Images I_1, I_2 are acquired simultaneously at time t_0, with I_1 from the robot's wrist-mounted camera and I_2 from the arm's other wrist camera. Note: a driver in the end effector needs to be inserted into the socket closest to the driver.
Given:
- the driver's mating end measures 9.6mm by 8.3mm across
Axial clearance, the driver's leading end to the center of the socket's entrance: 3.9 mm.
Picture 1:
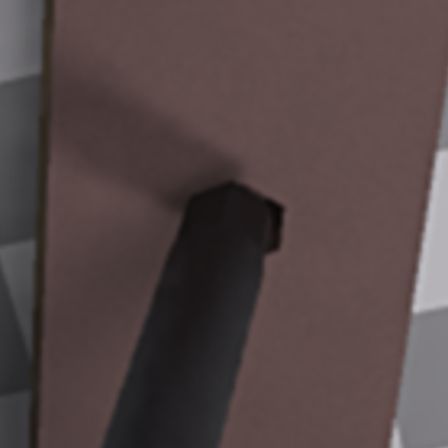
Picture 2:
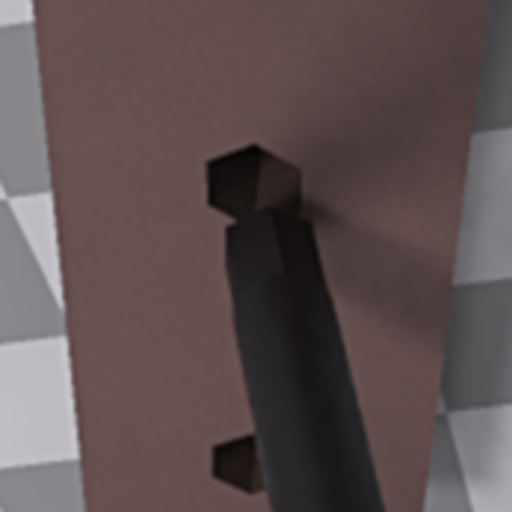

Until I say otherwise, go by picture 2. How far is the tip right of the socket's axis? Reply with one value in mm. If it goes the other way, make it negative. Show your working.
Tip at [267, 240], socket at [254, 187]
Gap along the axis ≈ 3.9 mm
Pushed straight in, it lands at [269, 214]
Its miss has a component of 18.3 px right
Scale that way ≈ 10.44 px/mm
Offset = 18.3 / 10.44 = 1.8 mm
=> 1.8
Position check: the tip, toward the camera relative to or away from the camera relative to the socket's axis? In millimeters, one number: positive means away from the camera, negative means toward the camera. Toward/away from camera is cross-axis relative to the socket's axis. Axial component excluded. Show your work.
Picture 2: tip at [267, 240], socket at [254, 187]
Picture 1: tip at [229, 218], socket at [239, 227]
Let g be the gap along the axis, d the offset away from picture 2's camera, and s the offset to the right in picture 2
s ≈ 1.8 mm
In picture 2 it looks 4.7 mm out along the axis: 0.63 g + 0.77 d - 0.01 s = 4.7
In picture 1 it looks -1.0 mm out along the axis: 0.5 g - 0.83 d - 0.24 s = -1.0
Solving: g = 3.8 mm, d = 3.0 mm
=> 3.0
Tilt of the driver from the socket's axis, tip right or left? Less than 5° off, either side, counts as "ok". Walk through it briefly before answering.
Tip at [267, 240]
30 mm back along its center line: [319, 471]
If it were straight, that would be at [244, 472]
The difference has a component of 73.7 px right
At about 11.64 px/mm, that's 73.7 / 11.64 = 6.3 mm
Its tail end leans asin(6.3 / 30) = 12° that way, so its tip points left
=> Left
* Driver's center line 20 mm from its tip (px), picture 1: [199, 318]
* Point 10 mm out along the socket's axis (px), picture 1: [246, 275]
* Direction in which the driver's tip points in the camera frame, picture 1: [0.27, -0.50, 0.82]
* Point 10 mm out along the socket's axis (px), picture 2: [246, 257]
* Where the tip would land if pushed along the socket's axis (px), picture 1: [226, 200]
